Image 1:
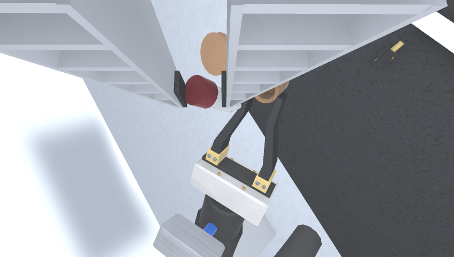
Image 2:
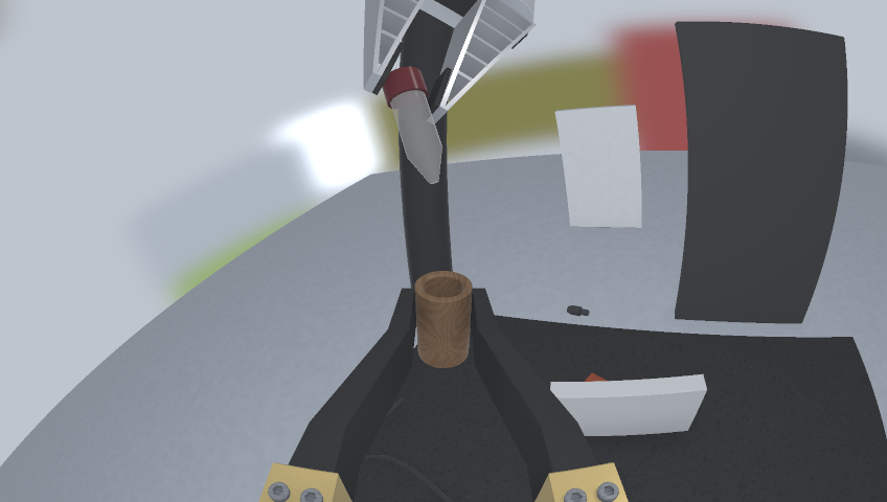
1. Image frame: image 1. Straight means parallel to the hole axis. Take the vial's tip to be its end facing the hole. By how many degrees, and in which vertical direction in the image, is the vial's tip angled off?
28.6° down
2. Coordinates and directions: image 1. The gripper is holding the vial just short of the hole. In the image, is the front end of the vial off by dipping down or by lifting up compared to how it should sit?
down
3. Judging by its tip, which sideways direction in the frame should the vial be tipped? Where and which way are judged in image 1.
Left
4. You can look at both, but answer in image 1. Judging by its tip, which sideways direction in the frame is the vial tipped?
Right
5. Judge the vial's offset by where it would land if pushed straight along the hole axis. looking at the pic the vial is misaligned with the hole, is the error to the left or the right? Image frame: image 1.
to the left
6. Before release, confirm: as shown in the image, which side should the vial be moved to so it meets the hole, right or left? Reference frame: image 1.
Right
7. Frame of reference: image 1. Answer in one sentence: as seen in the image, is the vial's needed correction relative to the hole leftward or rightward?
Its needed correction is rightward.
